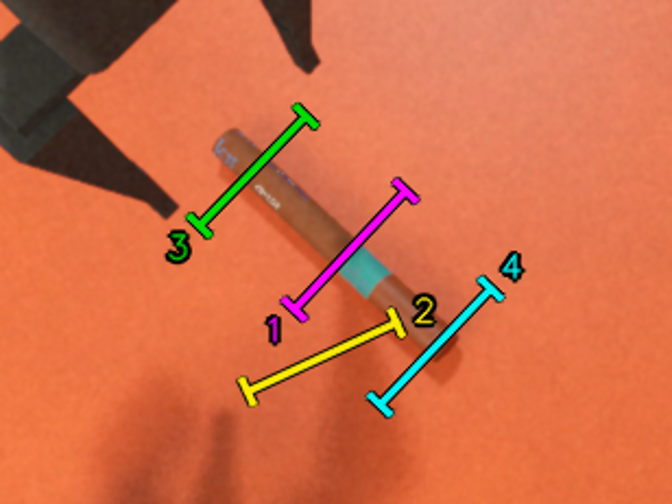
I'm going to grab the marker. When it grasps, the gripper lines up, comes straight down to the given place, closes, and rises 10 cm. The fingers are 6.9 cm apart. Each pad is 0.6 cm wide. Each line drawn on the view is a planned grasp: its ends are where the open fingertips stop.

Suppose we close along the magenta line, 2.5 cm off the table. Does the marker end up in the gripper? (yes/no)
no
